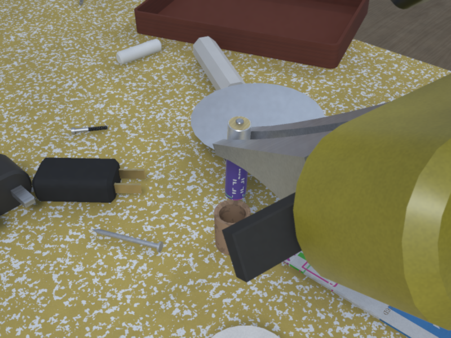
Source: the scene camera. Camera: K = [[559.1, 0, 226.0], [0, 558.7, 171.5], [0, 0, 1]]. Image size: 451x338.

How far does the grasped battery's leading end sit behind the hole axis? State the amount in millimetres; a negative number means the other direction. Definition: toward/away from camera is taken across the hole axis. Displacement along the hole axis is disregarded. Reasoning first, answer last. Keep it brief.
Tip at (235, 193), hole at (232, 212)
Gap along the axis ≈ 9.2 mm
Pushed straight in, it lands at (235, 206)
Its miss has a component of 5.3 px away from the viewer
Scale that way ≈ 1.38 px/mm
Offset = 5.3 / 1.38 = 3.8 mm
Final answer: 3.8

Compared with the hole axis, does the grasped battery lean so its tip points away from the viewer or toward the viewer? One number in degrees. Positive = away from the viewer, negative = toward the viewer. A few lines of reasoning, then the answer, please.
If it were straight, the grasped battery would be seen about 48° from end-on
It's seen about 44° from end-on
Its back end leans 48 - 44 = 4° toward the viewer, so its tip points away from the viewer
Final answer: 4

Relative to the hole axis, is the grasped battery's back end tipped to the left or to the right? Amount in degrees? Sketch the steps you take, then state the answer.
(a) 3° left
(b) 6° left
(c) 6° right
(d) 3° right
Tip at (235, 193)
30 mm back along its center line: (238, 147)
If it were straight, that would be at (234, 144)
The difference has a component of 3.3 px to the right
At about 2.2 px/mm, that's 3.3 / 2.2 = 1.5 mm
Its back end leans asin(1.5 / 30) = 3° that way, so its tip points to the left
Final answer: d

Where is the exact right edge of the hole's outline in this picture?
(245, 211)

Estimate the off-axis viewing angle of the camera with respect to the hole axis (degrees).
46°

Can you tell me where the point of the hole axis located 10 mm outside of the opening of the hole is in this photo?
(232, 197)

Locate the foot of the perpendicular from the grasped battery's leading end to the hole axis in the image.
(232, 198)
